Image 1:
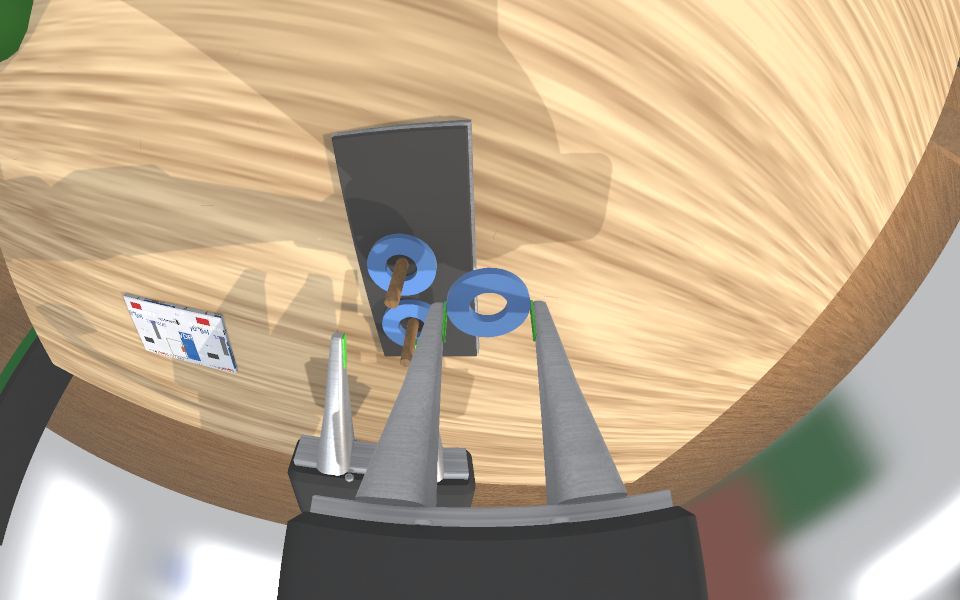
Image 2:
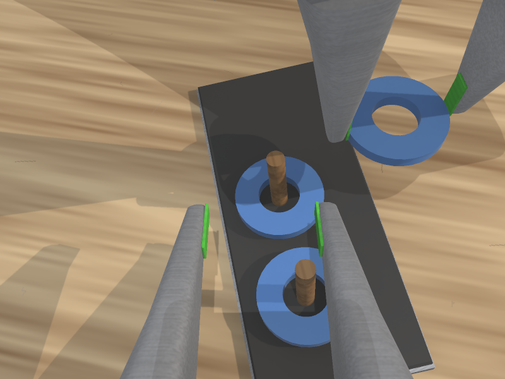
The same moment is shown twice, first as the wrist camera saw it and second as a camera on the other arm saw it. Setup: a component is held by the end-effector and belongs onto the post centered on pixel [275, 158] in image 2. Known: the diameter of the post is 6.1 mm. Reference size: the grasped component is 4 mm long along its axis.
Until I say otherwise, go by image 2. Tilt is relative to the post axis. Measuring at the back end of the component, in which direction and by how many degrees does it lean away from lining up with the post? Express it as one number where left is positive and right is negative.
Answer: -1.9°
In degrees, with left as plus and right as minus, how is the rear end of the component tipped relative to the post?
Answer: -1.9°
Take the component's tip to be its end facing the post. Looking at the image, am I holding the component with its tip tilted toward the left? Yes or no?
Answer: Yes
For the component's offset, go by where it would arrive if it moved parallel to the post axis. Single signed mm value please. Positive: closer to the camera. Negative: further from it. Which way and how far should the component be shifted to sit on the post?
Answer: 15.8
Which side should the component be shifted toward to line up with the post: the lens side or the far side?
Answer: the lens side
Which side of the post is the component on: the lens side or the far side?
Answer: the far side
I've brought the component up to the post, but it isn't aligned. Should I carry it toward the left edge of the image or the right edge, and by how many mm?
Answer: The left edge, 37.1 mm
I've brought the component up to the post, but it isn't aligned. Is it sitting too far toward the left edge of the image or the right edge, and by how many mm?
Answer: The right edge, 37.1 mm
